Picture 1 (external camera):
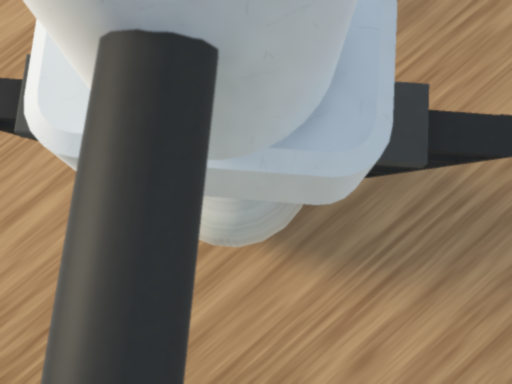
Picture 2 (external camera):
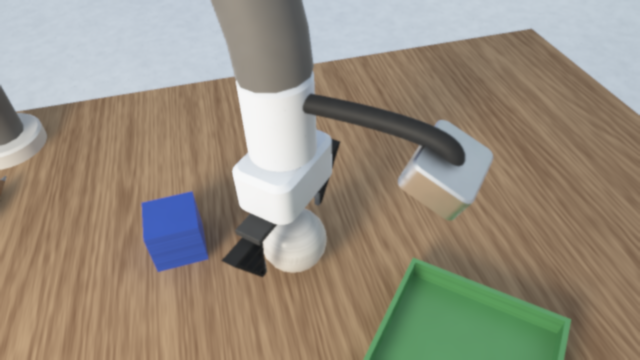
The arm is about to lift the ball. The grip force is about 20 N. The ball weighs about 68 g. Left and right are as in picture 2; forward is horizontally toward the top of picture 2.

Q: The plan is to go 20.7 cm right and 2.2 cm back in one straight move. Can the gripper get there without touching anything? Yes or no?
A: Yes
